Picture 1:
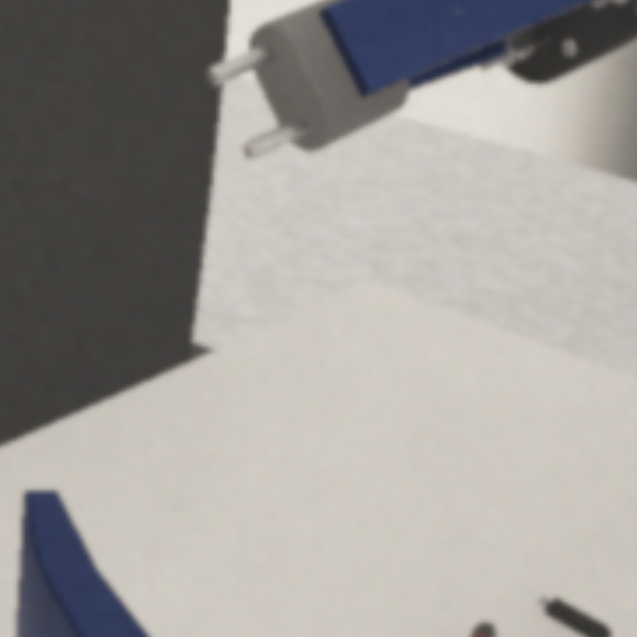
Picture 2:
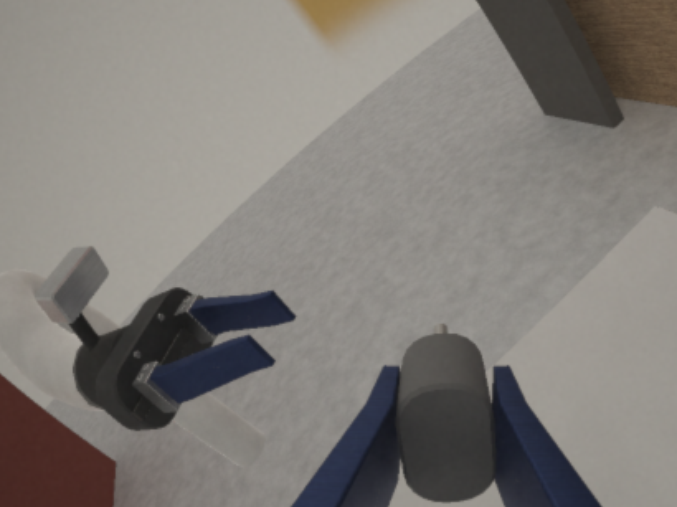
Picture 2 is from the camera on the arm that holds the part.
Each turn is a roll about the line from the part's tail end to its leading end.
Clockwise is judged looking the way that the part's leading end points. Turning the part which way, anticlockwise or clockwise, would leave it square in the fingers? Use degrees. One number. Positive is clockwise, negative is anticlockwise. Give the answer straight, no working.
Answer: 5
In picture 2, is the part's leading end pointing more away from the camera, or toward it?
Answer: away
